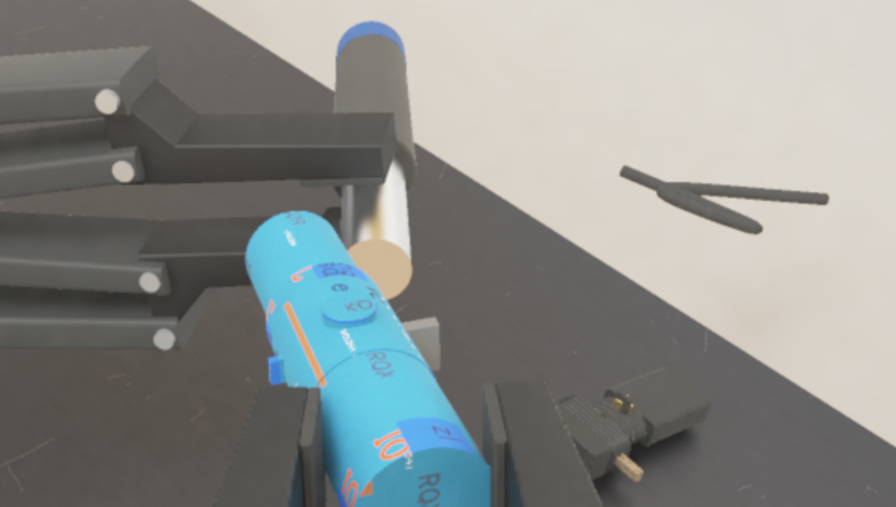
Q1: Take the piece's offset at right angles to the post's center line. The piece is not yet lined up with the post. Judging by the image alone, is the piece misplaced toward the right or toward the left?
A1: Toward the left

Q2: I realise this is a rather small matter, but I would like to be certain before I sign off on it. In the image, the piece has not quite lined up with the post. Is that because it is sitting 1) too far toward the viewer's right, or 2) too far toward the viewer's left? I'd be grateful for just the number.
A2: 2

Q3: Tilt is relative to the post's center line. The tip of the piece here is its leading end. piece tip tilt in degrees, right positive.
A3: -16

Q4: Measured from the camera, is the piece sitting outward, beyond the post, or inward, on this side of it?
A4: Inward

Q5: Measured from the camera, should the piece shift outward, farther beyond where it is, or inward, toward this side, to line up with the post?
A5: Outward

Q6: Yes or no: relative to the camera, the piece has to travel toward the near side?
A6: No

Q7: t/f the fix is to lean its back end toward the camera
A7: false

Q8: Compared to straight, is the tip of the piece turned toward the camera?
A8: No
